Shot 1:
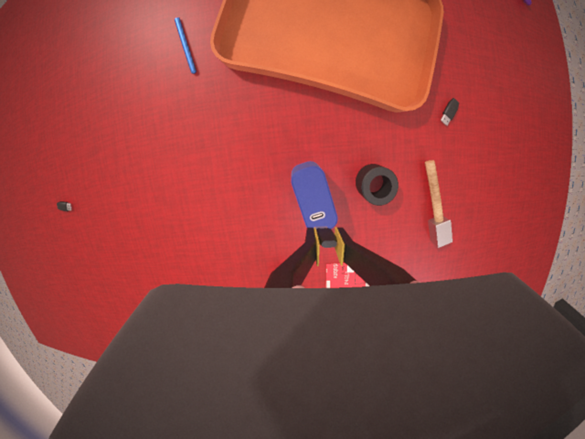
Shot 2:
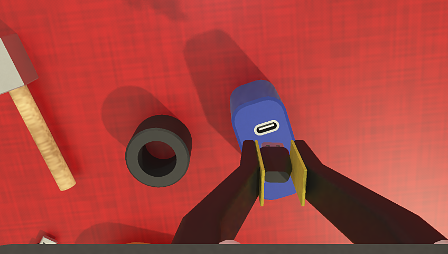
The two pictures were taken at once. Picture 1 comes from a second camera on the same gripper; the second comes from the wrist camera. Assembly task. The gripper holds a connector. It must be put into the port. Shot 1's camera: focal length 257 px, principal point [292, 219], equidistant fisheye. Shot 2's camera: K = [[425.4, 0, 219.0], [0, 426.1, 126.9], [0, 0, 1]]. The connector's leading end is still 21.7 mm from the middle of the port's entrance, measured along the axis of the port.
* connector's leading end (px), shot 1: [320, 228]
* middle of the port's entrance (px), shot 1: [317, 216]
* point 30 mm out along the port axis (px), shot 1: [322, 232]
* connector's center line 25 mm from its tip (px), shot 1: [329, 243]
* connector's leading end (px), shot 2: [272, 145]
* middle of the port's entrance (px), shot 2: [266, 127]
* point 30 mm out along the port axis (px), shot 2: [275, 155]
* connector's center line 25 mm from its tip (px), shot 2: [276, 176]
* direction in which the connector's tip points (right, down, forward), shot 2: [0.07, -0.35, 0.93]
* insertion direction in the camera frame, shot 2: [0.00, -0.32, 0.95]
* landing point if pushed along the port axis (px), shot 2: [266, 126]
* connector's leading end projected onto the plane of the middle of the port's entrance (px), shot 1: [317, 217]

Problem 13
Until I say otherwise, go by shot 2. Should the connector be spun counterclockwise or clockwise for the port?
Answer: Counterclockwise

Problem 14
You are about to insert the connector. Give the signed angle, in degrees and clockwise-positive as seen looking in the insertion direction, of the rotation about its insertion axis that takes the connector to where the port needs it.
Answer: -18.7°

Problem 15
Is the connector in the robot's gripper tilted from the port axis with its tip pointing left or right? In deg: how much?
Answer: right, 4.3°

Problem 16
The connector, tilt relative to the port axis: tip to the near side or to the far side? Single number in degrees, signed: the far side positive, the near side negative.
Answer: -0.2
